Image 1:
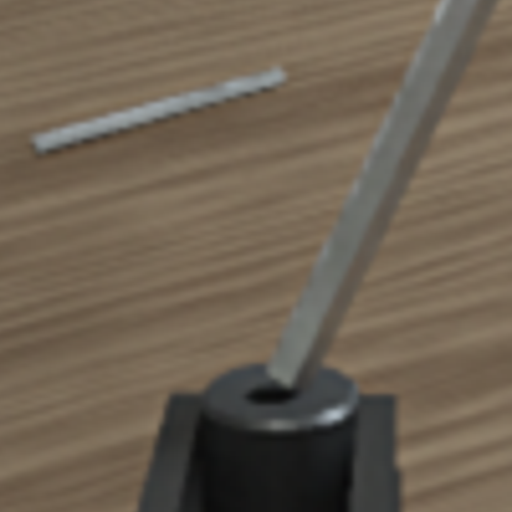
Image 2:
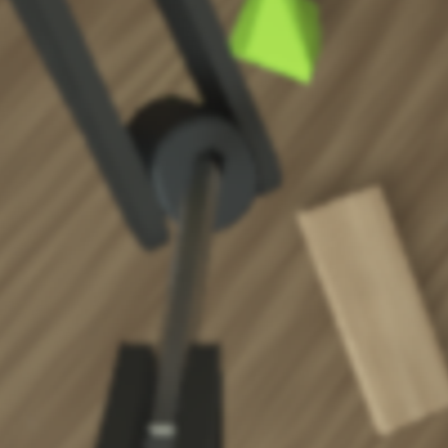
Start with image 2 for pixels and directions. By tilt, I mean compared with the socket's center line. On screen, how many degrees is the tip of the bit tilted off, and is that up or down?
12°, up

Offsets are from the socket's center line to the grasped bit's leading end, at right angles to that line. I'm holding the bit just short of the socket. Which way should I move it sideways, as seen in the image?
Right.

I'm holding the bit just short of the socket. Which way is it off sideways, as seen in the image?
Left.

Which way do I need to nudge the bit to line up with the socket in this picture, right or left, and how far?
Right, 1 mm

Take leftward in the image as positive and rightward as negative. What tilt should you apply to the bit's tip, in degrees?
22°

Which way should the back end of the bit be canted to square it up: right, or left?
It should be canted right.

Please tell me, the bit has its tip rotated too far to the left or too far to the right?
Too far to the right.
